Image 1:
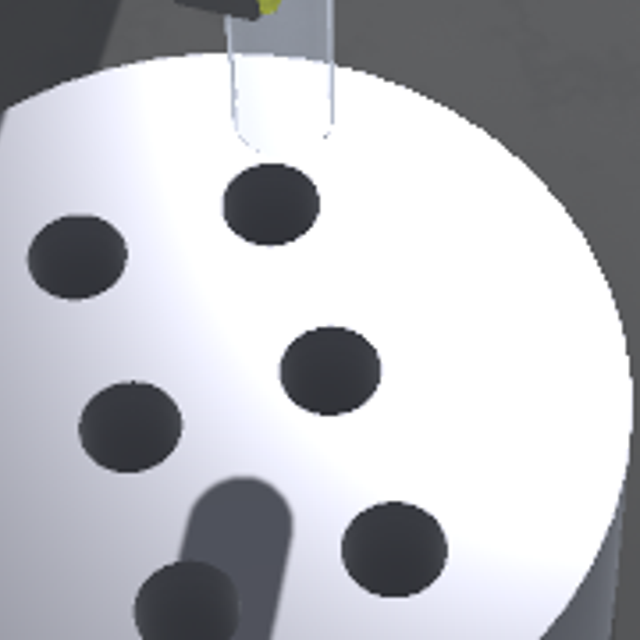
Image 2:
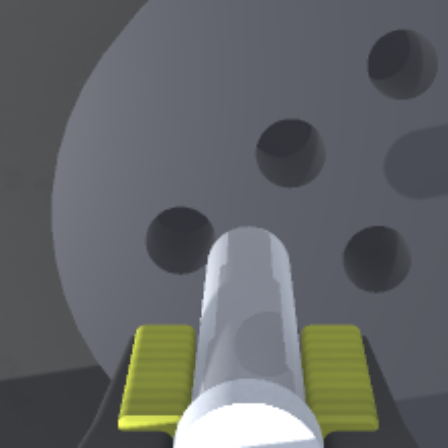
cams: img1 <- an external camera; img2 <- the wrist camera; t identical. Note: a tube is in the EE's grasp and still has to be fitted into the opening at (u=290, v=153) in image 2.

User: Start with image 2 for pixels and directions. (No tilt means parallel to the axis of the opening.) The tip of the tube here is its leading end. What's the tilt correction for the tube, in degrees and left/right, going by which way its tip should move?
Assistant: 2° left

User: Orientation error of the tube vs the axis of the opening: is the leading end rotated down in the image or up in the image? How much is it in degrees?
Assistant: 1 degree up

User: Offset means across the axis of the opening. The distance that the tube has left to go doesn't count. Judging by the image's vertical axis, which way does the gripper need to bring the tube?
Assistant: Up
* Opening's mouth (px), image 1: (330, 370)
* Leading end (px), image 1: (283, 120)
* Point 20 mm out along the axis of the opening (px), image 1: (327, 287)
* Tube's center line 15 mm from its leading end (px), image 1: (280, 44)
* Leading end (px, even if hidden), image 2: (248, 264)
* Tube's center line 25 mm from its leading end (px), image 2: (248, 325)
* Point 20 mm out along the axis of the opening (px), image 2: (300, 177)
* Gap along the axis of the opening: 38.6 mm
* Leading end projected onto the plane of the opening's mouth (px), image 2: (240, 201)
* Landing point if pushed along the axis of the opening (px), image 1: (291, 289)

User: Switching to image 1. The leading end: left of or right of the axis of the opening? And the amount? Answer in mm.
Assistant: 4.5 mm left

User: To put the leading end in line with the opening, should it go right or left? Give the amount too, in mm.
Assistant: 4.5 mm right
